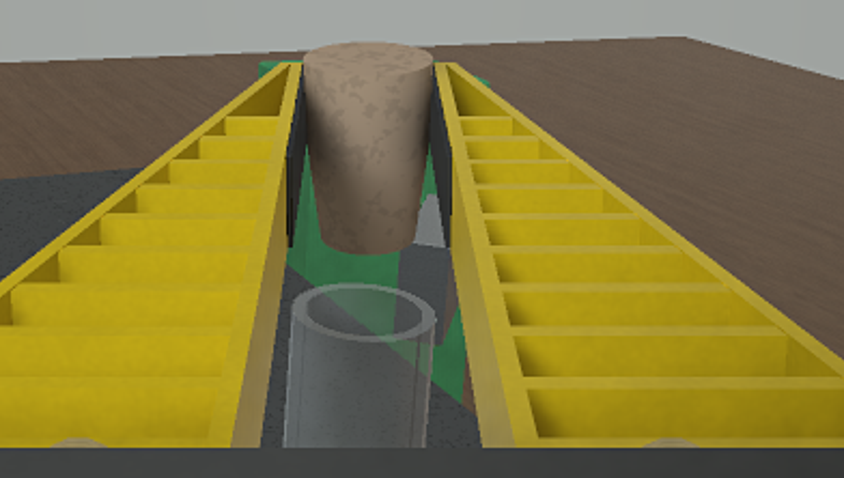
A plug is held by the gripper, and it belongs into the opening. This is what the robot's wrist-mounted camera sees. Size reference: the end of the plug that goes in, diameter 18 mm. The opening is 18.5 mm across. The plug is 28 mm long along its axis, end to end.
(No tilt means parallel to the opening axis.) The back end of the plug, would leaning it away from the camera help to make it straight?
Yes
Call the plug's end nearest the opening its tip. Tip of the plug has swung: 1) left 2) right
2
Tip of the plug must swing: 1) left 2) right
1
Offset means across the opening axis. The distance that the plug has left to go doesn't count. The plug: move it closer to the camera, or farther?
Farther
